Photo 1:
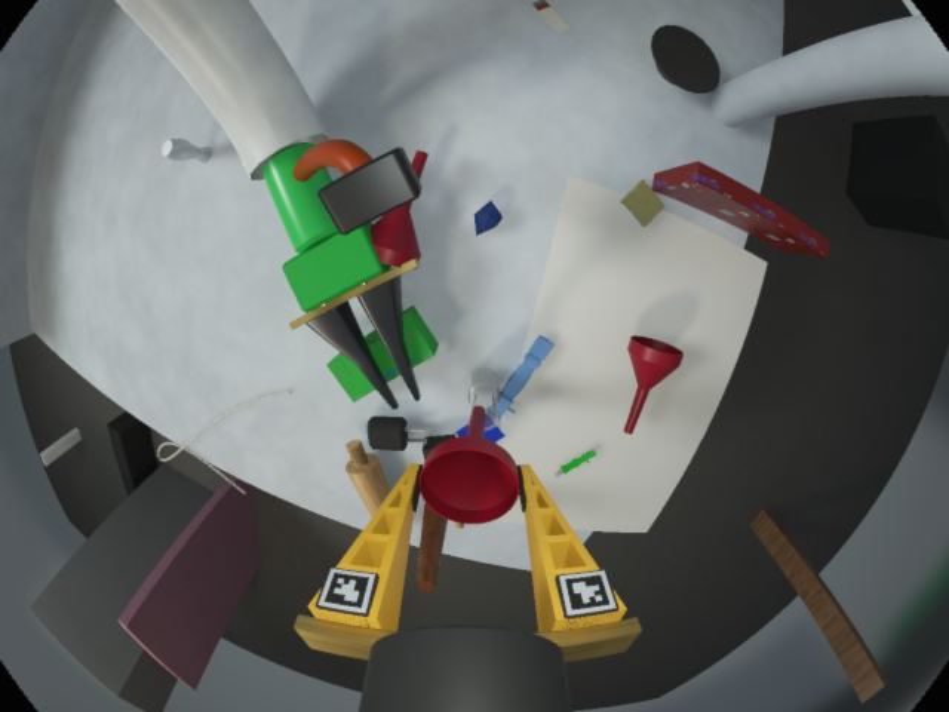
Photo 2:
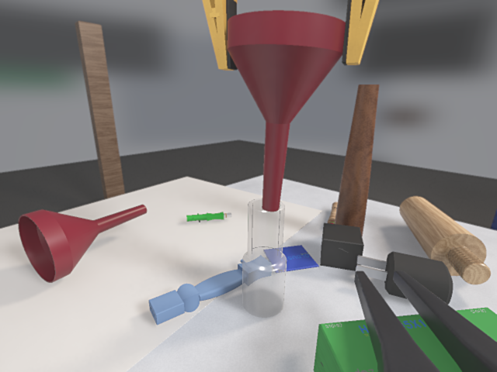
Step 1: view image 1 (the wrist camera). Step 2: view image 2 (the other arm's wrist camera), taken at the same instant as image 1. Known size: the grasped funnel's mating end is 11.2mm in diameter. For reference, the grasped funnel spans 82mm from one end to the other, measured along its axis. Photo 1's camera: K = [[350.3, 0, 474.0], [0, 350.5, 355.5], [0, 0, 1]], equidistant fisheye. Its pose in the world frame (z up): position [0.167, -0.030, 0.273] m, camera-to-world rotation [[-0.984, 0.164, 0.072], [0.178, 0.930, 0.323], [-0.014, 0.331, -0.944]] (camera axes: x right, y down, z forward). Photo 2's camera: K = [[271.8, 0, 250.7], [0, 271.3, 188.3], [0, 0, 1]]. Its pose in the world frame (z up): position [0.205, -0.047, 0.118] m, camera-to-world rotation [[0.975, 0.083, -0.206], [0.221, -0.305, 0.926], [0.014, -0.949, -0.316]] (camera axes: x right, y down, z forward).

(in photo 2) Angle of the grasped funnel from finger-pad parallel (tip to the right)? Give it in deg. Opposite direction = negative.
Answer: -4

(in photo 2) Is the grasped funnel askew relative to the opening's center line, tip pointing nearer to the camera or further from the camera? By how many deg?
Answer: 2 degrees further

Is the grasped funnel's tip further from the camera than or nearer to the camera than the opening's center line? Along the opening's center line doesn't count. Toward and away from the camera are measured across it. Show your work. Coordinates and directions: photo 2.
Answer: Photo 2: tip at [270, 208], opening at [266, 204]
Photo 1: tip at [478, 411], opening at [484, 418]
Let g be the gap along the axis, d the offset away from photo 2's camera, and s the offset to the right in photo 2
s ≈ 2.2 mm
In photo 2 it looks -1.9 mm out along the axis: 0.93 g + 0.37 d = -1.9
In photo 1 it looks -4.8 mm out along the axis: 0.49 g + 0.83 d + 0.25 s = -4.8
Solving: g = 0.7 mm, d = -6.8 mm
Answer: Nearer

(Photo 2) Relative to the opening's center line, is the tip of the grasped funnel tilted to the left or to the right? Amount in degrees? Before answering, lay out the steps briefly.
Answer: Tip at [270, 208]
50 mm back along its center line: [279, 106]
If it were straight, that would be at [274, 106]
The difference has a component of 4.7 px to the right
At about 2.22 px/mm, that's 4.7 / 2.22 = 2.1 mm
Its tail end leans asin(2.1 / 50) = 2° that way, so its tip points to the left
Answer: 2 degrees left

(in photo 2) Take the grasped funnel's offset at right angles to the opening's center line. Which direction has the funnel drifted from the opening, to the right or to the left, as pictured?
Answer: It has drifted to the right.

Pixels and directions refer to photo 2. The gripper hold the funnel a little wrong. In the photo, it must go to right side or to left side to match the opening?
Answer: Left side

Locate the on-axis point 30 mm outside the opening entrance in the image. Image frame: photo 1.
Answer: [485, 442]

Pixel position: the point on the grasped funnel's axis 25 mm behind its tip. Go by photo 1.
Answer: [476, 430]

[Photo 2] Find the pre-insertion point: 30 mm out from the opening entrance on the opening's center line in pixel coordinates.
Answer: [268, 148]

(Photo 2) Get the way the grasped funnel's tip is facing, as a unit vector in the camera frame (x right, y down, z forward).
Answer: [-0.05, 0.93, 0.35]

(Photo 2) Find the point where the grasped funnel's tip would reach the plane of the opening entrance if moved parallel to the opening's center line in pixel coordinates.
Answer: [270, 209]

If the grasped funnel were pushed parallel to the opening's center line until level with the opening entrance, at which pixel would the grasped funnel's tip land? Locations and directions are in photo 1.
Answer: [478, 411]
